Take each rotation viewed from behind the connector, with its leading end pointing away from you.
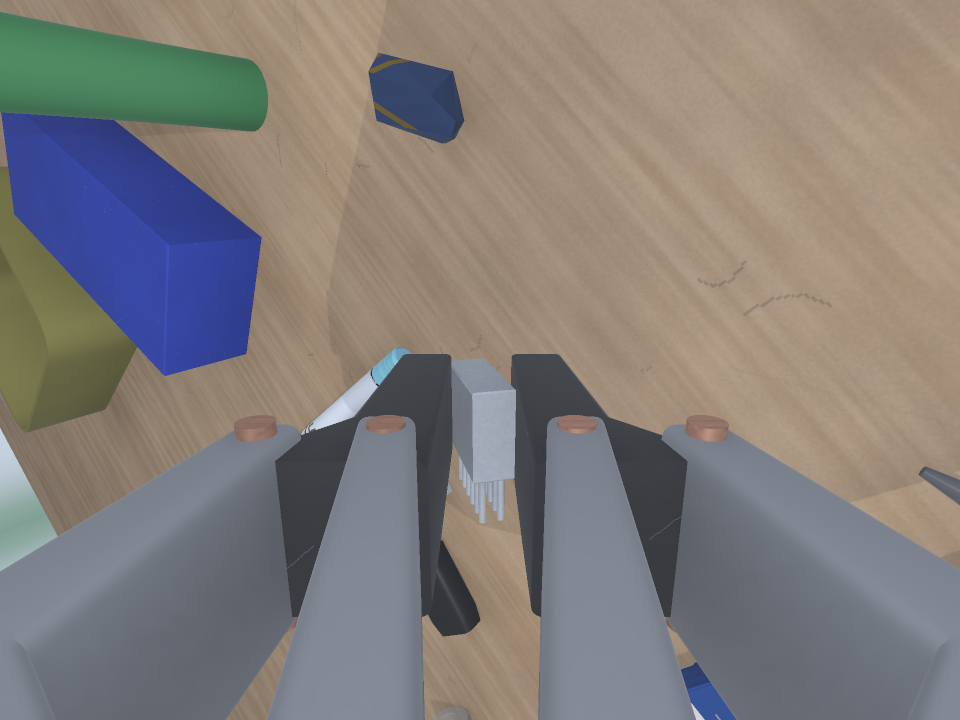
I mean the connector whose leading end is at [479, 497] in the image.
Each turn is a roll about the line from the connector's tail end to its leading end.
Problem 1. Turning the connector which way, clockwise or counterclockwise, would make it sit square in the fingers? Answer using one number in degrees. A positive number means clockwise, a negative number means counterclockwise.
14
